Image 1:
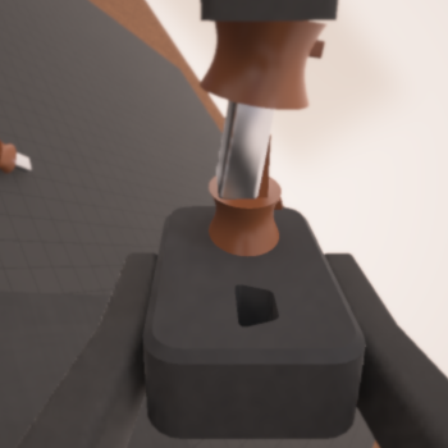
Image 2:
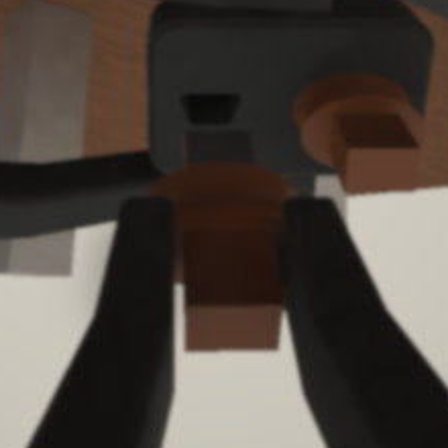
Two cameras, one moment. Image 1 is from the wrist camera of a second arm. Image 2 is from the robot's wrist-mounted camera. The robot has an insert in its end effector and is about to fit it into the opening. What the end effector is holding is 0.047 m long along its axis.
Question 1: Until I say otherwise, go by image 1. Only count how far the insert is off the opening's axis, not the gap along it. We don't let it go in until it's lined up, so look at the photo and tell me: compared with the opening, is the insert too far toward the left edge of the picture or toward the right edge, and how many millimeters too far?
Toward the left edge, 5 mm
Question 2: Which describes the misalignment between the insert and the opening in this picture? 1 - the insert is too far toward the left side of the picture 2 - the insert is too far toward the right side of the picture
1
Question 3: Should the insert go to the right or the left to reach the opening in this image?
The right
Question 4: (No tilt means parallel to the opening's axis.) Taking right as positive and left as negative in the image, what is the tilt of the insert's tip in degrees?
-8.4°
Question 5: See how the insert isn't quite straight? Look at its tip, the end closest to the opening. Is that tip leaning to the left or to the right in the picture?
Left
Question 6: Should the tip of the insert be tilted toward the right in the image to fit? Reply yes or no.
yes
